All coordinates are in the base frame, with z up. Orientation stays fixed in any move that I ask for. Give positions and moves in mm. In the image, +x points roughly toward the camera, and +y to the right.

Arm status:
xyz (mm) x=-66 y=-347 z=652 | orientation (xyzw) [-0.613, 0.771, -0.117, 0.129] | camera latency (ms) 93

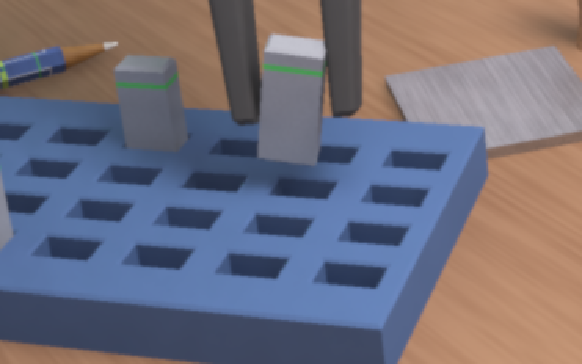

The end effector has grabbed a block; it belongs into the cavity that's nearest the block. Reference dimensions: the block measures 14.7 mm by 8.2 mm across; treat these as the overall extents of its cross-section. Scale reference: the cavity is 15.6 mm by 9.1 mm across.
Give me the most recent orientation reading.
[-0.613, 0.771, -0.117, 0.129]

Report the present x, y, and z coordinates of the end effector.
x=-66 y=-347 z=652

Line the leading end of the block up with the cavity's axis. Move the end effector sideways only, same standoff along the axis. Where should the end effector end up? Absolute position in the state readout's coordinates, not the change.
x=-64 y=-345 z=652

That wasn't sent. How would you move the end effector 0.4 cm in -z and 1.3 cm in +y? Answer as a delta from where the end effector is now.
x=0 y=13 z=-4
